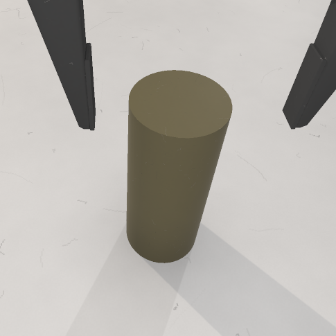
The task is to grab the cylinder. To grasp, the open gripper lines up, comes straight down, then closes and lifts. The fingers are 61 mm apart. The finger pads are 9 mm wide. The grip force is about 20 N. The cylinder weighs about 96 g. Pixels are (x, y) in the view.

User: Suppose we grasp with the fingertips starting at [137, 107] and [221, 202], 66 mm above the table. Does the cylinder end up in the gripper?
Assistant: Yes
